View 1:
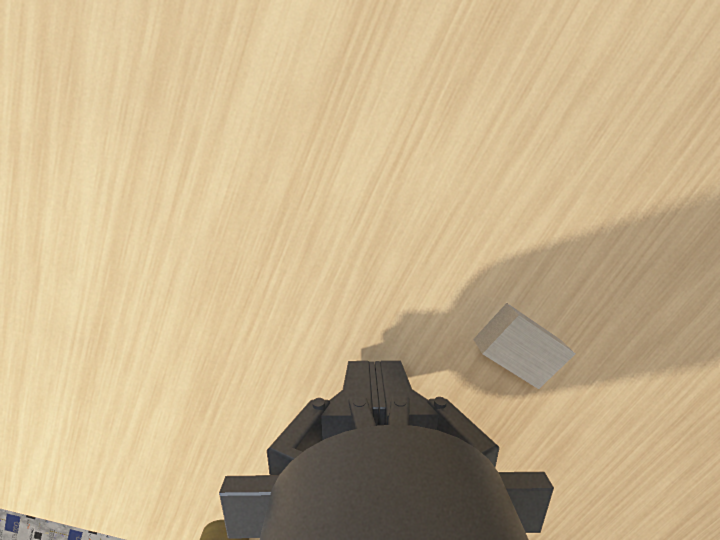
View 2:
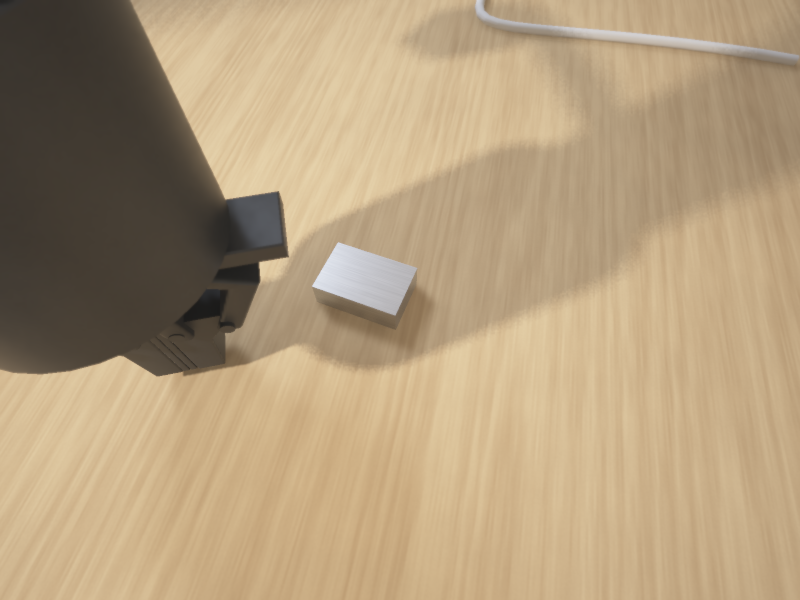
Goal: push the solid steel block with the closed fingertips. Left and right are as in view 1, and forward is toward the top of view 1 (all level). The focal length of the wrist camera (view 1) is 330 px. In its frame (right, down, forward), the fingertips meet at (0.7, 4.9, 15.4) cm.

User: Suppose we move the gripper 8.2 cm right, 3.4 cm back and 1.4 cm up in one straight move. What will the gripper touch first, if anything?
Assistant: Nothing
